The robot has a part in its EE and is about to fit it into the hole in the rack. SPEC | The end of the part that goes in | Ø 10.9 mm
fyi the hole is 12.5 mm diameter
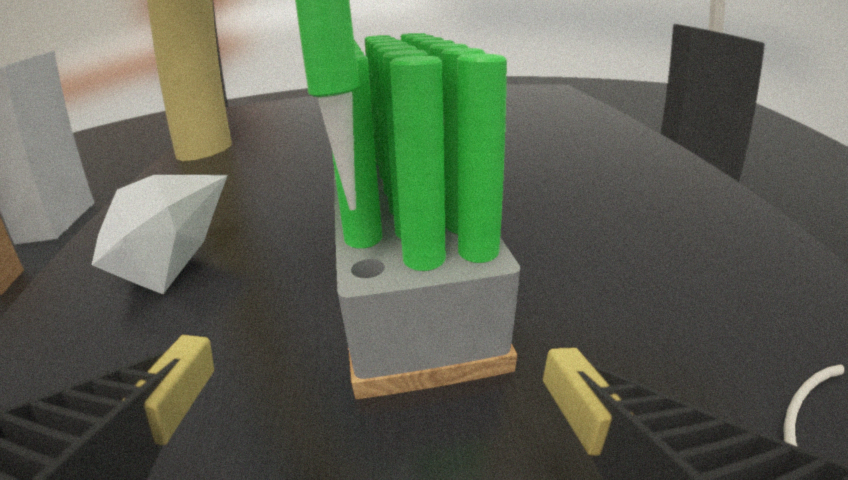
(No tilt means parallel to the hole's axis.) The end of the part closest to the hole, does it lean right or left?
It leans right.
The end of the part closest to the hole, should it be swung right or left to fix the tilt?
It should be swung left.
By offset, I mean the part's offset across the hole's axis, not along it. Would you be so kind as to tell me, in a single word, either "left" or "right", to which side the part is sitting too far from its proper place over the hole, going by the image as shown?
left
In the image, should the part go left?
No
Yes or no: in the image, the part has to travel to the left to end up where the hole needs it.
No
